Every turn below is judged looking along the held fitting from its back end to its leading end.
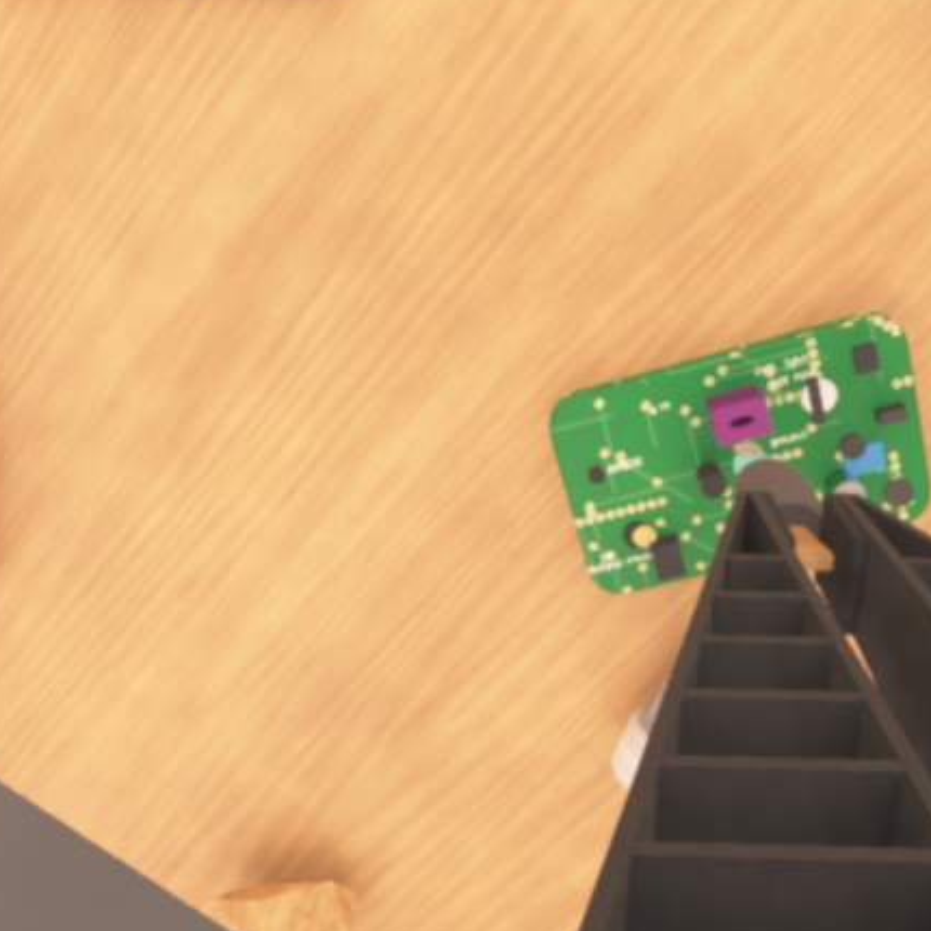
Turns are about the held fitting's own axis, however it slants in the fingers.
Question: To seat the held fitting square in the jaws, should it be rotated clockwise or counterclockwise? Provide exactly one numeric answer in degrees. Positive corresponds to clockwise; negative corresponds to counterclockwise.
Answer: 0
